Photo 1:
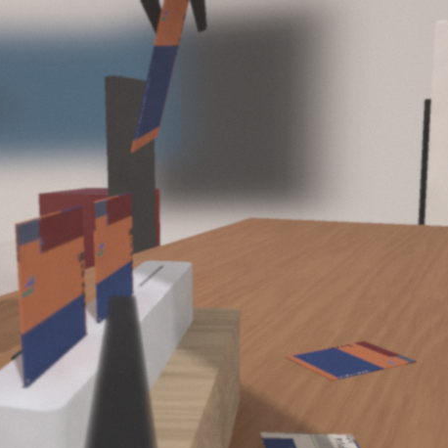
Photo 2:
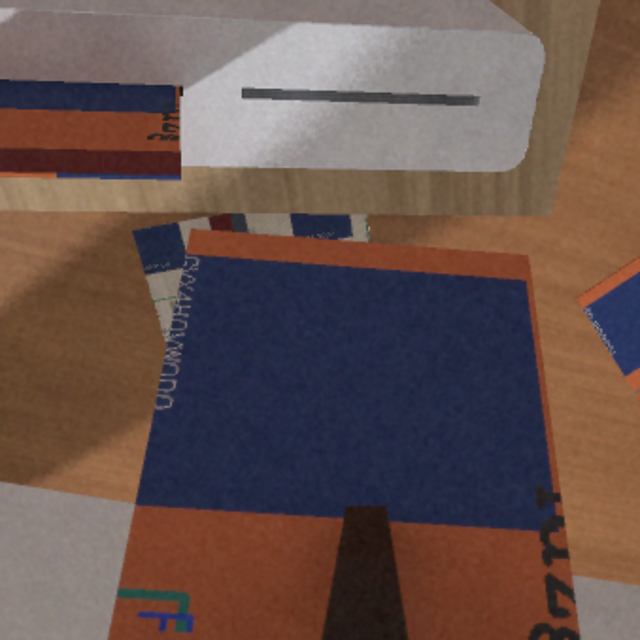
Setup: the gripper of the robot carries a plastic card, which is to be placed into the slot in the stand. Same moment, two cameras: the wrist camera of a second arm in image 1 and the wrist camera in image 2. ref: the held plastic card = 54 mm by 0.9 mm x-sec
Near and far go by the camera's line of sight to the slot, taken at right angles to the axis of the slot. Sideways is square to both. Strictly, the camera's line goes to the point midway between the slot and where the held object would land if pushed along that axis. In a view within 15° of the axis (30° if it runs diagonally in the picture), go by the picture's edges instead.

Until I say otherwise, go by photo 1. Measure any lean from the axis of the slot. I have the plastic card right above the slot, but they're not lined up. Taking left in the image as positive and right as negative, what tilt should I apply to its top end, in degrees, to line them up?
14°
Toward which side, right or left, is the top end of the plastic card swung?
right
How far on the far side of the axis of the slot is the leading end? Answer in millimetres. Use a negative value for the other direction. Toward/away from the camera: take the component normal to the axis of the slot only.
-13.1
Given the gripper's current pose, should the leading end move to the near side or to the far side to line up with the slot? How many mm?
far side, 13.1 mm
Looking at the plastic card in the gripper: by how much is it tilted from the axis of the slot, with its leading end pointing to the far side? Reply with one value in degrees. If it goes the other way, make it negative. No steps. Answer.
13
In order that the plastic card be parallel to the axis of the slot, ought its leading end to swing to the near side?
yes
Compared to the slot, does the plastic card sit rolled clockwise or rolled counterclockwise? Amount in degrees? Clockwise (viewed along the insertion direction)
counterclockwise, 1 degree
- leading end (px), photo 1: [145, 143]
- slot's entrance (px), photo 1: [152, 274]
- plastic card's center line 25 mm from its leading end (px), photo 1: [155, 97]
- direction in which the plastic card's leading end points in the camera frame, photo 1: [-0.19, 0.91, 0.37]
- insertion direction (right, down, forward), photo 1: [0.03, 0.99, 0.15]
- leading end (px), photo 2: [361, 243]
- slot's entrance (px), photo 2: [363, 97]
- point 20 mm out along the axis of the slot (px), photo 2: [379, 125]
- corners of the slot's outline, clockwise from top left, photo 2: [242, 87], [479, 96], [478, 106], [242, 98]
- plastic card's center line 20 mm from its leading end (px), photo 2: [358, 335]
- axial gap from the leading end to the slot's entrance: 75.7 mm
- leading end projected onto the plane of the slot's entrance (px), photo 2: [305, 99]
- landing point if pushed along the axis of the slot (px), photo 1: [148, 280]
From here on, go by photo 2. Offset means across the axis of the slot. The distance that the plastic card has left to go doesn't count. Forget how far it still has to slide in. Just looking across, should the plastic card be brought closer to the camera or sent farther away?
farther away
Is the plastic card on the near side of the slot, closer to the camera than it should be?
Yes
